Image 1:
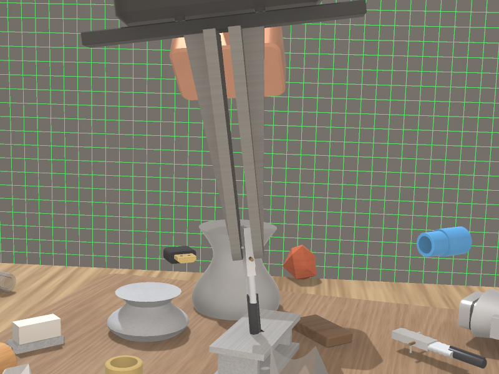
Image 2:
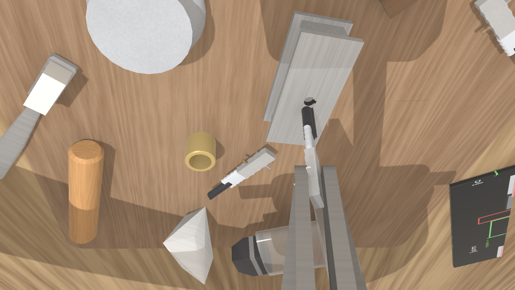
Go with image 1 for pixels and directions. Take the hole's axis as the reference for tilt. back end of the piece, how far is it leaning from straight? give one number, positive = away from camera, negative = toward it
+2°
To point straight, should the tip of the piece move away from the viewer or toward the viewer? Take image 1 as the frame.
away
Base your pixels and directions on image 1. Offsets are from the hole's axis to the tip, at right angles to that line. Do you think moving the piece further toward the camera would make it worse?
Yes
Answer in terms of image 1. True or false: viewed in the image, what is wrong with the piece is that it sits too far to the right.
False
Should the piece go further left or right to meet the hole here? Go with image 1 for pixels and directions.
right
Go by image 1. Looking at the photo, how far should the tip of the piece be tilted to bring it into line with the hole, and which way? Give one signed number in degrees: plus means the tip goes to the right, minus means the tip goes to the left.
-6°
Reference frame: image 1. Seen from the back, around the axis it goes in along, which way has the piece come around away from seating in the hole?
Counterclockwise
